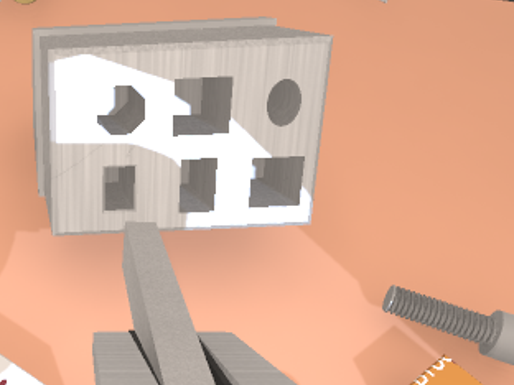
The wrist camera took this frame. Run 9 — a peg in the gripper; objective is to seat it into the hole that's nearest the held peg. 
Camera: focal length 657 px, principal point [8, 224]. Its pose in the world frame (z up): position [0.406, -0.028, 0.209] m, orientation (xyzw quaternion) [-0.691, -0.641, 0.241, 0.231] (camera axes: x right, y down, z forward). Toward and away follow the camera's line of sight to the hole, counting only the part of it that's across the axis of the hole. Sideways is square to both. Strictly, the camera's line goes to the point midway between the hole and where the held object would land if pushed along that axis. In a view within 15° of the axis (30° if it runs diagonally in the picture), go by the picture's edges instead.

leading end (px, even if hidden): [138, 243]
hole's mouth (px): [119, 189]
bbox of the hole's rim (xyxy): [104, 166, 135, 211]
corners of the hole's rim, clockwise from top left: [104, 168], [135, 166], [134, 210], [104, 211]
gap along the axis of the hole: 41.2 mm
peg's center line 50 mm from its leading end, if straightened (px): [187, 340]
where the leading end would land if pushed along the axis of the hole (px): [114, 195]

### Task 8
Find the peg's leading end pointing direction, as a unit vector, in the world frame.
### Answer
[-0.85, 0.12, -0.51]

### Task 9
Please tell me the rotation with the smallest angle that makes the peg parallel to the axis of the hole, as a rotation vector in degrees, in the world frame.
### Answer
[-3, 0, 4]

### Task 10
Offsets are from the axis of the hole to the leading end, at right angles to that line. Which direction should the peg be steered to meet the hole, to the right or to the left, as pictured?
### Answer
It should be steered to the right.

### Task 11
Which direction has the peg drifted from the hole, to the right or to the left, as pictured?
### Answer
It has drifted to the left.

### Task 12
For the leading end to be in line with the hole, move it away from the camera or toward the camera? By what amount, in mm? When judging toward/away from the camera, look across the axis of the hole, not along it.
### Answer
toward, 1.1 mm

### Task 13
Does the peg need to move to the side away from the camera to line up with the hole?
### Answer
No

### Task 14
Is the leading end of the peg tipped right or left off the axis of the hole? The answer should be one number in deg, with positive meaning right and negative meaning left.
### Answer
4

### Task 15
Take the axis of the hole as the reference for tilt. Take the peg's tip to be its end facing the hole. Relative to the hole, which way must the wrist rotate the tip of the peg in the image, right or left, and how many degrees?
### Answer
Left, 4 degrees

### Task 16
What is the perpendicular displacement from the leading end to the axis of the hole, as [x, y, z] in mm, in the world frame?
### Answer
[-1.0, 1.9, 1.8]
